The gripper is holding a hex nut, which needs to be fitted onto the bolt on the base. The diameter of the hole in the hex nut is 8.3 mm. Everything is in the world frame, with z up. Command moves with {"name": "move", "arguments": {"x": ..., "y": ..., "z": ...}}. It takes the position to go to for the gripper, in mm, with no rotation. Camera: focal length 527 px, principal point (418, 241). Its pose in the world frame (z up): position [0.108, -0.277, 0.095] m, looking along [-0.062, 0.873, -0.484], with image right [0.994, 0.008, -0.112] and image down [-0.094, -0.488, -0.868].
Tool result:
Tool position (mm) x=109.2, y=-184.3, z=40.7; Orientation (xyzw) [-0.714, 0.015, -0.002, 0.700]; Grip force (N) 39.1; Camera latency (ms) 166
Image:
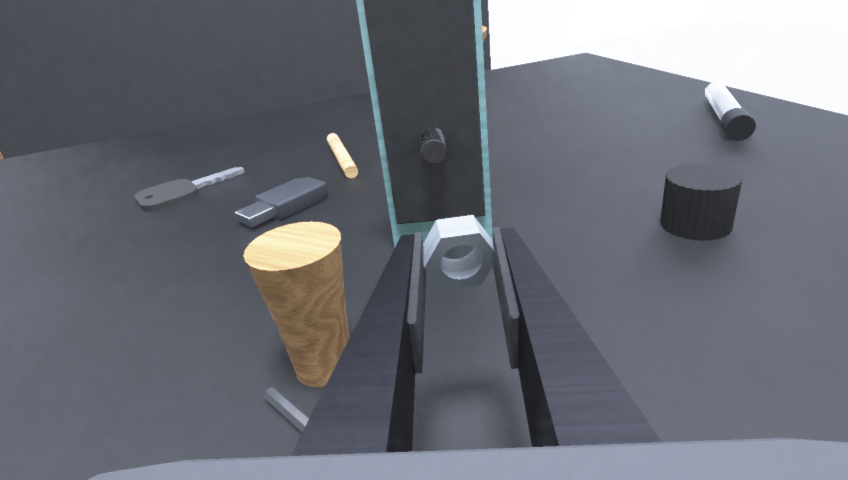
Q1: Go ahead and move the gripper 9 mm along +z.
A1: {"name": "move", "arguments": {"x": 109.2, "y": -184.3, "z": 49.7}}
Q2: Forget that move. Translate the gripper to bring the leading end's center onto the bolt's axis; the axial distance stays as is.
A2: {"name": "move", "arguments": {"x": 105.7, "y": -184.3, "z": 40.2}}
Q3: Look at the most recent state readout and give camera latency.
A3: 166 ms
